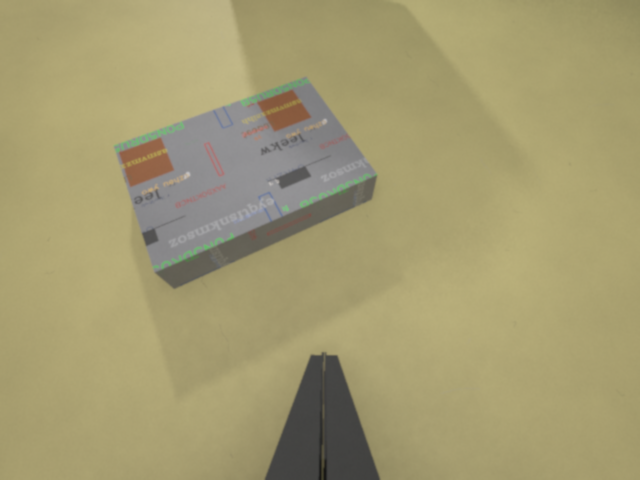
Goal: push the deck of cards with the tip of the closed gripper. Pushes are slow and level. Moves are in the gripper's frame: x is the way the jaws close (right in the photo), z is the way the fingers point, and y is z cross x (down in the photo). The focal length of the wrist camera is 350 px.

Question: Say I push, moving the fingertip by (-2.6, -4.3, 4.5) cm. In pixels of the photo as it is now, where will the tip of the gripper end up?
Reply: (261, 206)

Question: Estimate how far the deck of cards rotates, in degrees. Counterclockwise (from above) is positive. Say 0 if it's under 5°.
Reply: 0

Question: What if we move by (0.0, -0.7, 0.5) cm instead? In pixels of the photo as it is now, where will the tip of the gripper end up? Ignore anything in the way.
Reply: (324, 340)

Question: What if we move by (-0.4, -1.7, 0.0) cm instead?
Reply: (313, 322)

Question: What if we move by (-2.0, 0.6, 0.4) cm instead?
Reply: (265, 374)

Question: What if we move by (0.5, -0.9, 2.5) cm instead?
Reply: (338, 303)
